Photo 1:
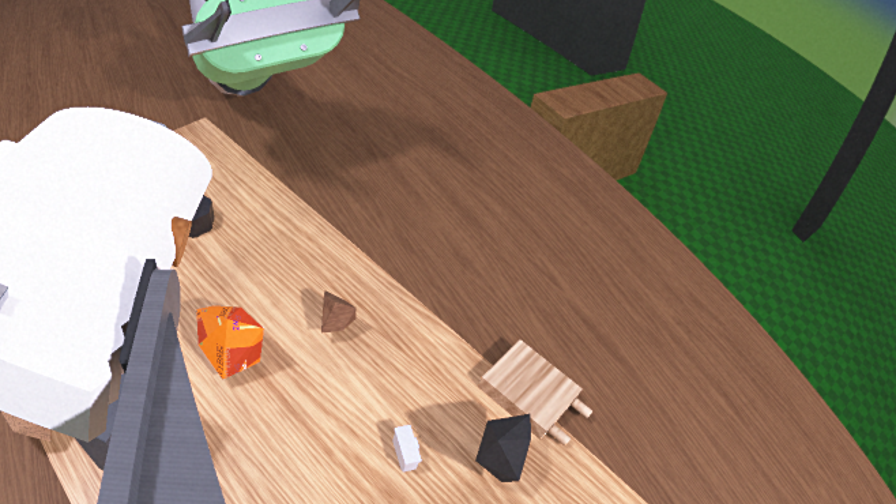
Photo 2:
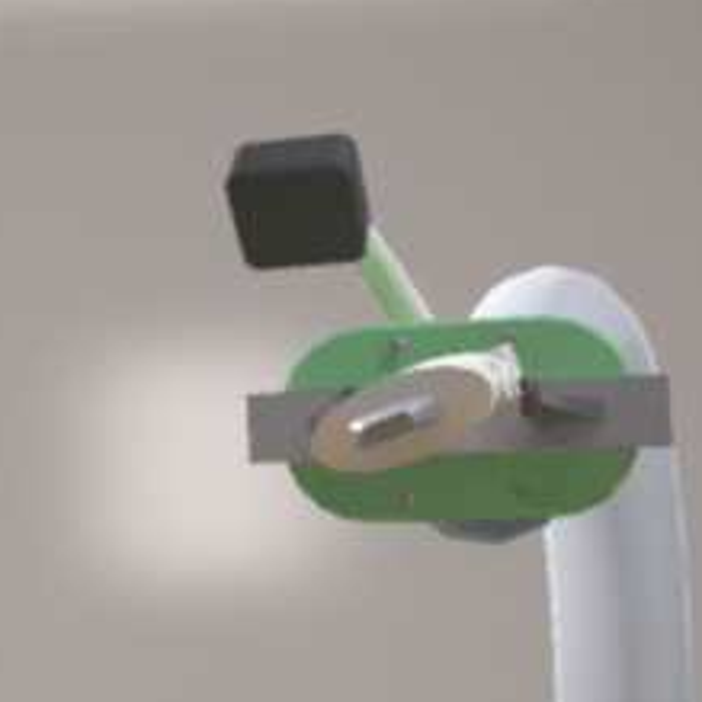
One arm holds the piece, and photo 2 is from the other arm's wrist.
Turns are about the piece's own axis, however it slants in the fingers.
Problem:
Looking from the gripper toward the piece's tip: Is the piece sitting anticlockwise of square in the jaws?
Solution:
No

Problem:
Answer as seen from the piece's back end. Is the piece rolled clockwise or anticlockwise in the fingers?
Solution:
Clockwise

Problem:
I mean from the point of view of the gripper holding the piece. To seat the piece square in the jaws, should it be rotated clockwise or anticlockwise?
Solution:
Anticlockwise

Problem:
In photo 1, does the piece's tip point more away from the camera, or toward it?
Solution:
Away
